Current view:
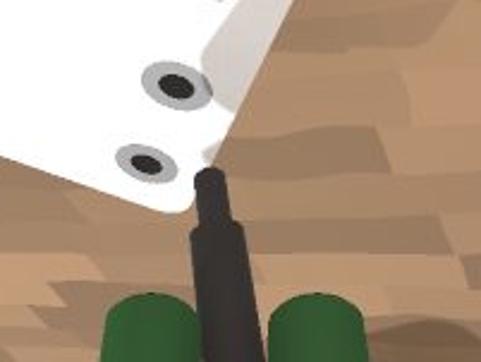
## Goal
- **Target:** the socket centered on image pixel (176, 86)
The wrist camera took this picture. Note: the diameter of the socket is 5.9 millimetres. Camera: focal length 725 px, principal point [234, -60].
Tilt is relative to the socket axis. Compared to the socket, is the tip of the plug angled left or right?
Left.

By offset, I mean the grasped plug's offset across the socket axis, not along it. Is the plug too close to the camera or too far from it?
Too far

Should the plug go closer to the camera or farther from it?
Closer

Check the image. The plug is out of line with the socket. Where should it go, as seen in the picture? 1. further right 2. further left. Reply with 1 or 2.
2

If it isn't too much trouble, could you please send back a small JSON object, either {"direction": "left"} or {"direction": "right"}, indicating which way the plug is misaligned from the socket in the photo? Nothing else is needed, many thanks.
{"direction": "right"}
